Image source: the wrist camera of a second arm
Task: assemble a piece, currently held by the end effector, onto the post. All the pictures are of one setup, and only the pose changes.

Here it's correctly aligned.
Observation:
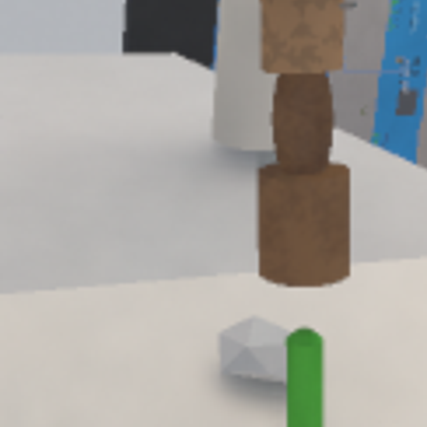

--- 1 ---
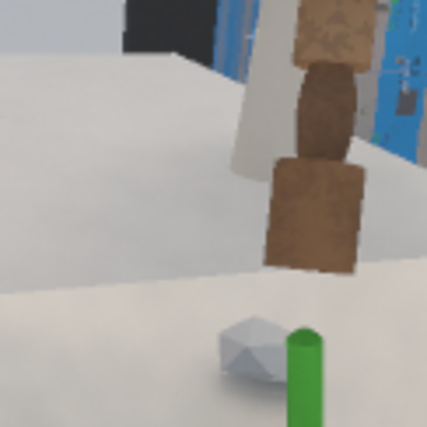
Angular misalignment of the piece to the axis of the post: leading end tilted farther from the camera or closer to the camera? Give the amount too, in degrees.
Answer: 18.8 deg closer
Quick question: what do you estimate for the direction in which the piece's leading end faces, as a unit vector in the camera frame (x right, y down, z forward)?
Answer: [-0.12, 0.99, -0.03]
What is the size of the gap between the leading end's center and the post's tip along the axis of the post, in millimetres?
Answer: 14

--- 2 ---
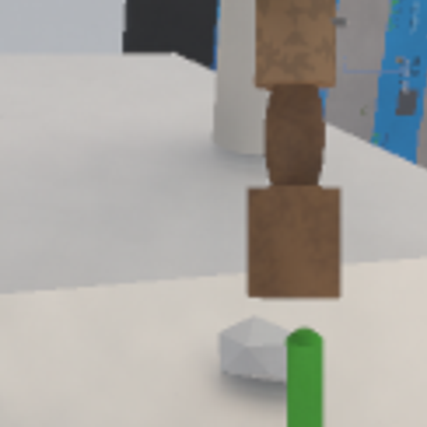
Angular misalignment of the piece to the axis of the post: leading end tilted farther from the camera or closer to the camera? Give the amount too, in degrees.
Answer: 16.0 deg closer
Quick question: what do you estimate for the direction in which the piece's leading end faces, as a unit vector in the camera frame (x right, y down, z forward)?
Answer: [-0.01, 1.00, -0.01]
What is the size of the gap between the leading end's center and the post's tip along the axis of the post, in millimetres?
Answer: 10

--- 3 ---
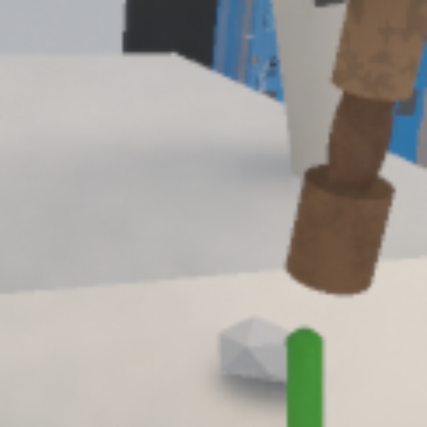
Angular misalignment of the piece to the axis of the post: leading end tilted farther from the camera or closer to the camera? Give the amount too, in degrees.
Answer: 7.6 deg farther
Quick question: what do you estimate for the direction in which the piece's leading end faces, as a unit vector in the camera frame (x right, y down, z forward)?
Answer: [-0.11, 0.90, 0.42]
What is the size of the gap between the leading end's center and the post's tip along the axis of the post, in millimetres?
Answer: 9

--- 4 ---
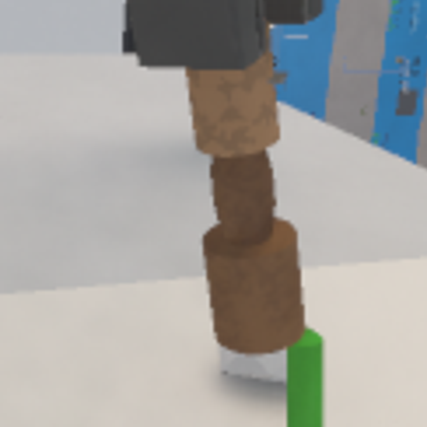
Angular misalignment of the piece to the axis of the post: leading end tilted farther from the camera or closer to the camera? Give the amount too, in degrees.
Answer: 10.7 deg farther
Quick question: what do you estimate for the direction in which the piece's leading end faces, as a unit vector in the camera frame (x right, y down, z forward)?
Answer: [0.17, 0.89, 0.42]
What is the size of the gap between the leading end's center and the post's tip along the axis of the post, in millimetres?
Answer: 2

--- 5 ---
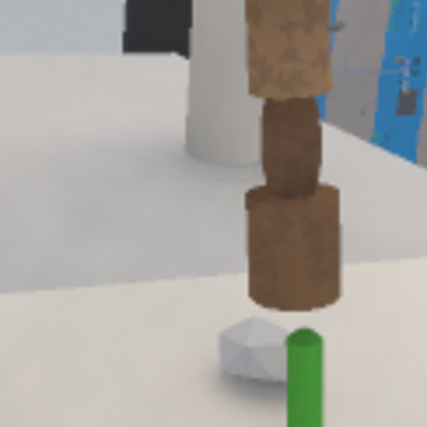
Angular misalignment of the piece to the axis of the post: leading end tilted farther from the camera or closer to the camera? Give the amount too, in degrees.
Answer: 1.3 deg farther
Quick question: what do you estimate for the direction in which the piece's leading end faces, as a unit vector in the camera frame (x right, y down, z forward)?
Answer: [0.08, 0.96, 0.28]
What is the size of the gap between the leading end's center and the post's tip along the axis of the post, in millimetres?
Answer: 9

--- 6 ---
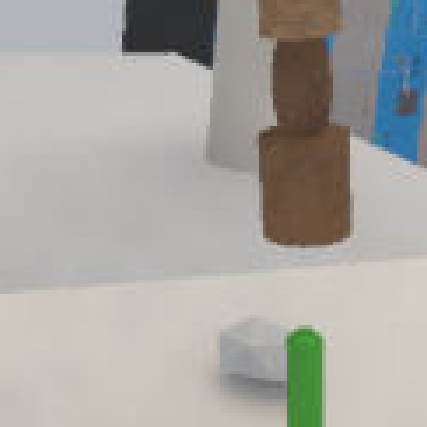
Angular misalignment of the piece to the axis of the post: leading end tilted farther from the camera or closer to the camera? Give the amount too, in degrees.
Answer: 3.6 deg farther
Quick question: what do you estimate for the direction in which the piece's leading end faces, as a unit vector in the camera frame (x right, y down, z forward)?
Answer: [0.10, 0.94, 0.31]
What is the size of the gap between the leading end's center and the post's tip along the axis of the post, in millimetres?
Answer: 19
